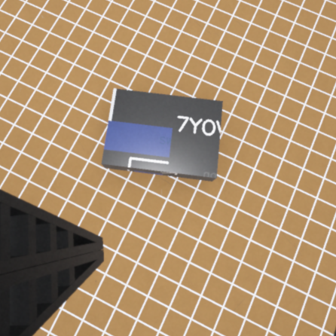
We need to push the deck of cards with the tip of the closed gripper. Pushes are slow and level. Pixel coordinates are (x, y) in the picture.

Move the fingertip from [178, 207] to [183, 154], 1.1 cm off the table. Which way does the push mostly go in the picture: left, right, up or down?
up

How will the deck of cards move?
It slides, and turns counterclockwise by about 15° (seen from above).
